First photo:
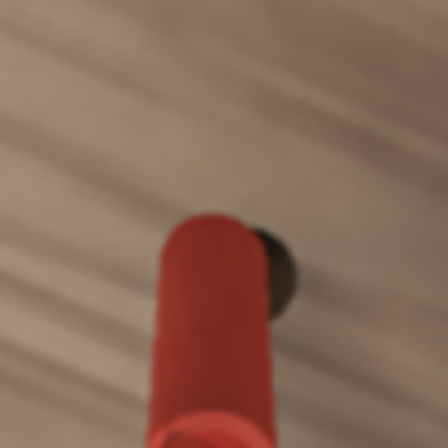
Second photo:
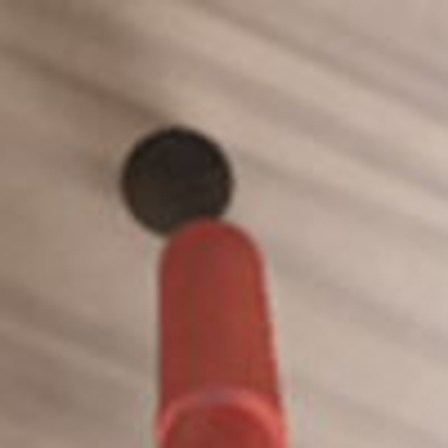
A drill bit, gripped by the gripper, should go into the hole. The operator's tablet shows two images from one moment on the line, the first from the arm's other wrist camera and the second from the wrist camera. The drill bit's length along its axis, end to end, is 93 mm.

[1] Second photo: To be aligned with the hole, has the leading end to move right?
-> No
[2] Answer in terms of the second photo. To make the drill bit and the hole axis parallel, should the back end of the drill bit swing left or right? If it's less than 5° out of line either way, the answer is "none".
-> none
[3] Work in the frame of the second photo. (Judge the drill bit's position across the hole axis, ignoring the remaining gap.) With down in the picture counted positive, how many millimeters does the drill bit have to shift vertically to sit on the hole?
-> -5 mm
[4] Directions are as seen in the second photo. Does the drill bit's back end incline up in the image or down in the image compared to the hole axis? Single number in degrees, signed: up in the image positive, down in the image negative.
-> -1
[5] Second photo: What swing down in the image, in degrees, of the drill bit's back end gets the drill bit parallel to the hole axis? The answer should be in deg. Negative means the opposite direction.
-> -1
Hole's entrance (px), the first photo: (241, 278)
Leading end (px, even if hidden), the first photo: (212, 259)
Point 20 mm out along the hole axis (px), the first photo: (252, 373)
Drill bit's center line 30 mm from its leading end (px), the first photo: (211, 406)
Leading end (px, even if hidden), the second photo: (210, 268)
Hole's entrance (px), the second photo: (177, 183)
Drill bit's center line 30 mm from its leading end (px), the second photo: (218, 392)
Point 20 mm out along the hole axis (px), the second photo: (170, 244)
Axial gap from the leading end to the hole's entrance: 9 mm
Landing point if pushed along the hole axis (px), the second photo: (211, 241)
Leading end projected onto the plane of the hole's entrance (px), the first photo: (209, 224)
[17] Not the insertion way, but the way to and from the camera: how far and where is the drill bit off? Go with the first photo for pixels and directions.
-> 5 mm too close to the camera
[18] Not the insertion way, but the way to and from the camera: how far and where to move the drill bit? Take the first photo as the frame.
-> 5 mm farther from the camera
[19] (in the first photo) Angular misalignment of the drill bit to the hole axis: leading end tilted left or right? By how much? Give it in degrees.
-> Right, 2°
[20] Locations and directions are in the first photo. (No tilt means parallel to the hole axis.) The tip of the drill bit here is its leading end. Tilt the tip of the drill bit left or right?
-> Left
